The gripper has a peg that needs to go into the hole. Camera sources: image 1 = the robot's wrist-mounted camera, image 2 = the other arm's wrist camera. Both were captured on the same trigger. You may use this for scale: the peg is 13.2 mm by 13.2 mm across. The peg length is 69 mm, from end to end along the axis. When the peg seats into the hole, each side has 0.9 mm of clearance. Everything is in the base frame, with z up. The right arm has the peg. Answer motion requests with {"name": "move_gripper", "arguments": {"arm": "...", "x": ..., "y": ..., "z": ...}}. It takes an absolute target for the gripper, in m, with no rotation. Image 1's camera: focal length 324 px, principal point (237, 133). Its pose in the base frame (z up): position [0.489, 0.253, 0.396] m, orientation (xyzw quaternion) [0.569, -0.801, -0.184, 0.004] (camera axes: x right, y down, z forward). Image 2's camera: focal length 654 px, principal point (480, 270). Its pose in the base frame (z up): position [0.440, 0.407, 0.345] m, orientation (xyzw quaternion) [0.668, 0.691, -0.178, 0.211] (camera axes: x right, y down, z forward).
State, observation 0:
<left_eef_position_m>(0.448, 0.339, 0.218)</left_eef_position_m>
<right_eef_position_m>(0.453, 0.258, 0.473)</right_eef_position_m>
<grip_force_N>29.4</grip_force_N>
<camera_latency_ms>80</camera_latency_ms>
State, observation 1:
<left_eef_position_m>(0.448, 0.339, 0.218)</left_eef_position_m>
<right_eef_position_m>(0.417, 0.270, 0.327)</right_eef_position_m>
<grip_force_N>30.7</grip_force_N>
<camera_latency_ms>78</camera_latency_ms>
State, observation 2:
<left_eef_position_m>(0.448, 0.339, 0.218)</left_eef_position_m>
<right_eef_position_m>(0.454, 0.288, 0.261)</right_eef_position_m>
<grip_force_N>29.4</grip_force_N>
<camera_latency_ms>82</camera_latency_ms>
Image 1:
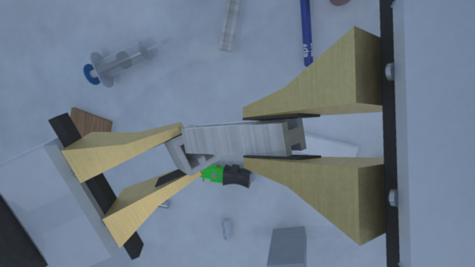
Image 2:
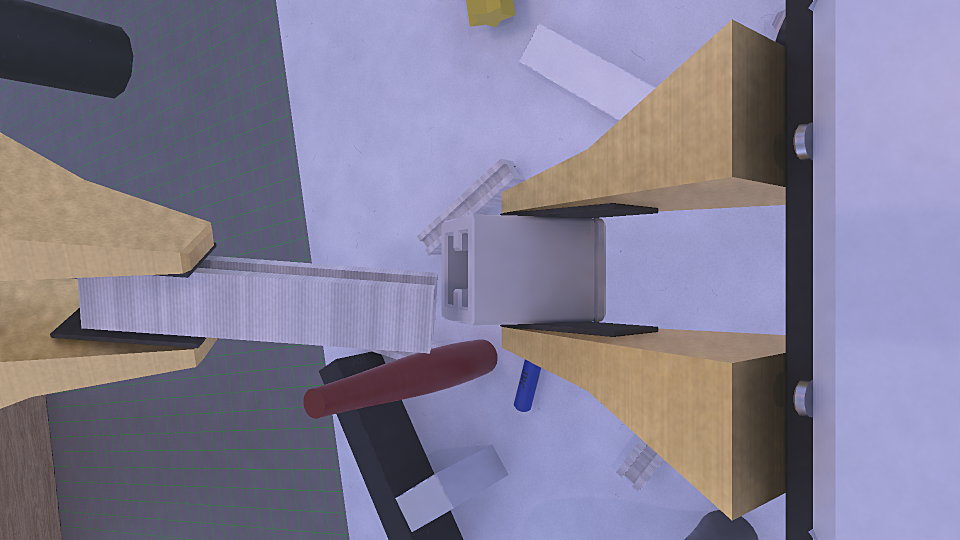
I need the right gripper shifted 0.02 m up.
{"name": "move_gripper", "arguments": {"arm": "right", "x": 0.454, "y": 0.288, "z": 0.281}}
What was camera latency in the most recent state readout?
82 ms
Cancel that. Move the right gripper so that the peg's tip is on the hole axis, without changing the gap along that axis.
{"name": "move_gripper", "arguments": {"arm": "right", "x": 0.445, "y": 0.287, "z": 0.261}}
